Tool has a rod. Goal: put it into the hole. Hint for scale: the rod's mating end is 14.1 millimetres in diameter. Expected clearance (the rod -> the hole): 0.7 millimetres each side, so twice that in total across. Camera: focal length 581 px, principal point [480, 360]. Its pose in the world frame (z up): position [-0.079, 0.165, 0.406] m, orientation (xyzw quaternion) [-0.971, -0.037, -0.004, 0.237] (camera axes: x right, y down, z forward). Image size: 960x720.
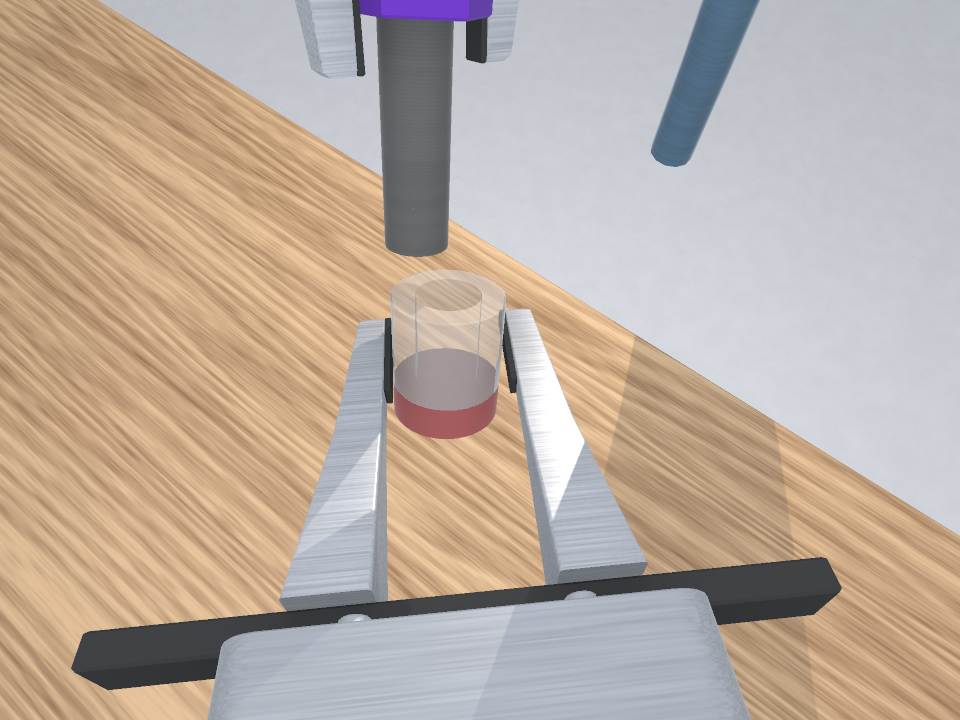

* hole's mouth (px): [448, 294]
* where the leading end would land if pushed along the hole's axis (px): [416, 284]
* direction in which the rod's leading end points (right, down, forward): [-0.06, 0.82, 0.56]
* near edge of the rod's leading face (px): [415, 256]
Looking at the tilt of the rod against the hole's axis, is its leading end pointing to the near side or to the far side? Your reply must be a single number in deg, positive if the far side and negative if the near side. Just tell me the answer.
0
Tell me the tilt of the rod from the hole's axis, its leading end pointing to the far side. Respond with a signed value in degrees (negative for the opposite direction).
0
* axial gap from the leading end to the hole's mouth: 10.4 mm
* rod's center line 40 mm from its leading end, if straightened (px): [415, 42]
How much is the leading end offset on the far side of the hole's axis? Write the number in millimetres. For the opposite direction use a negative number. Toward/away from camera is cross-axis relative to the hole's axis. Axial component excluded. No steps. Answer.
+4.3
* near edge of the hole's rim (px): [449, 310]
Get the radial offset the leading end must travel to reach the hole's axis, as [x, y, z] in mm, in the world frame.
[7.8, -3.1, 1.7]
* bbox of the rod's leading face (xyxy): [385, 231, 447, 256]
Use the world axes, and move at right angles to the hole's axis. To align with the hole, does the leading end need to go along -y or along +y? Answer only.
-y
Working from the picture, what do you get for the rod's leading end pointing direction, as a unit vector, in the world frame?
[0.00, -0.47, -0.88]
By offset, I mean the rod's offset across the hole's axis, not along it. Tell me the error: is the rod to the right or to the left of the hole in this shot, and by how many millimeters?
To the left, 7.4 millimeters
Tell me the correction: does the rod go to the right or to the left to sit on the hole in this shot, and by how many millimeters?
To the right, 7.4 millimeters
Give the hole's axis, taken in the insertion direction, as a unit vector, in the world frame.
[0.00, -0.47, -0.88]
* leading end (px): [416, 243]
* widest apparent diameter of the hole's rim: 67 px
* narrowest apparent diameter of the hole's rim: 32 px
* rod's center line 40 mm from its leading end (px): [415, 42]
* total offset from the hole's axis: 8.6 mm
